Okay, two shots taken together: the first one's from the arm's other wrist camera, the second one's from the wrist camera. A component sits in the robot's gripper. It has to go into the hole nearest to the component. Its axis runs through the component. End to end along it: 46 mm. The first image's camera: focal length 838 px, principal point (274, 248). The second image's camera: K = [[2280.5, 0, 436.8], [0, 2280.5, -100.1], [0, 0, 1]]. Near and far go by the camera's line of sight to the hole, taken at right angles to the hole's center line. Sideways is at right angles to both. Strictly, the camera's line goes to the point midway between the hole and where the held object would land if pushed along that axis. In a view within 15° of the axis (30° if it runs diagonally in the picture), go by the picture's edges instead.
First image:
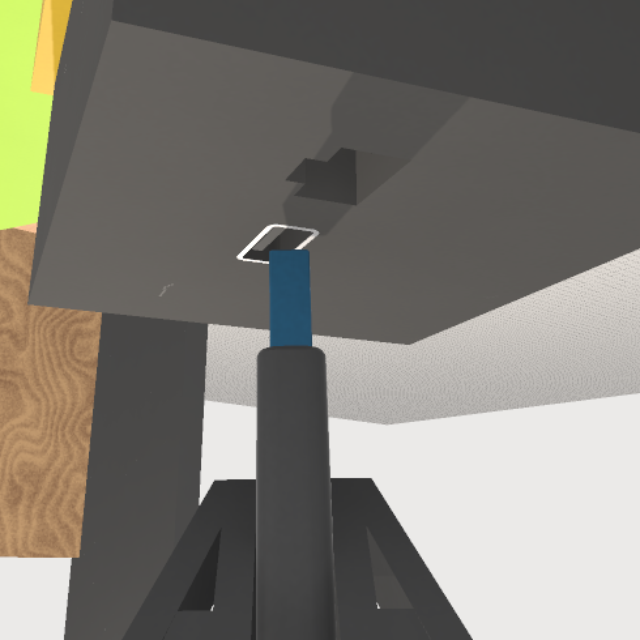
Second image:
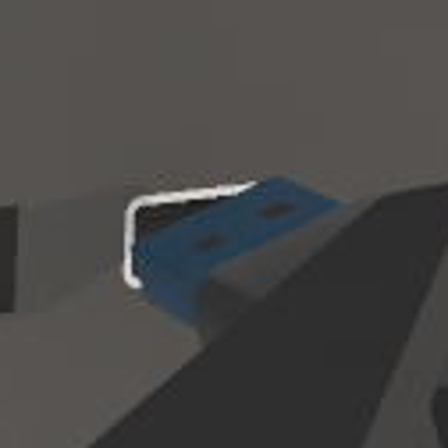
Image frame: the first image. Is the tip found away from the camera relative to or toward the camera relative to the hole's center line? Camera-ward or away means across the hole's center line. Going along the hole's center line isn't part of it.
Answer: Toward
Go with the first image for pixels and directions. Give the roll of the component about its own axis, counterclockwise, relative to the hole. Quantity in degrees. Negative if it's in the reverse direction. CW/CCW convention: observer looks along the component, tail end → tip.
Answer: +20
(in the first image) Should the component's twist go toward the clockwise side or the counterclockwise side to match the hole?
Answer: clockwise
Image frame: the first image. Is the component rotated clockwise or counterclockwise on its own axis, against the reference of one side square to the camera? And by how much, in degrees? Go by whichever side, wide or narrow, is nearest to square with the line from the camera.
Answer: Clockwise, 1°
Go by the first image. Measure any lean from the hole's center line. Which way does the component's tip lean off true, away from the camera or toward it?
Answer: Away
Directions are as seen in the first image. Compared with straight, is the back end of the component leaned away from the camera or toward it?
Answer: Toward the camera
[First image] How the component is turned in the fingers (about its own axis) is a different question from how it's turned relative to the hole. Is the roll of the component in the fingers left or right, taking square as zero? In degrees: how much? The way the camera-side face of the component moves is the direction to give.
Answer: Right, 1°
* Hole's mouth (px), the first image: (276, 245)
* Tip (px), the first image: (289, 271)
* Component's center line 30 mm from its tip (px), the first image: (293, 538)
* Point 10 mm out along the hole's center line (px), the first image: (274, 325)
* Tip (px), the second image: (212, 236)
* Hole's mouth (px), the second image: (207, 232)
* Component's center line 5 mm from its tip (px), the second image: (246, 254)
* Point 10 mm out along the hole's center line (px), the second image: (293, 263)
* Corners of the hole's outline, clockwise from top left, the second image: (133, 206), (279, 188), (276, 258), (130, 279)
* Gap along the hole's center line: 0.0040 m
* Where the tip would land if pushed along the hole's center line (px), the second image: (179, 225)
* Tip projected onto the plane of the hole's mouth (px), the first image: (289, 240)
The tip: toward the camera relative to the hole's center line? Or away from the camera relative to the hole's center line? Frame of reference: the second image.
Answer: Toward
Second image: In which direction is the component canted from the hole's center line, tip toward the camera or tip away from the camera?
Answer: Away
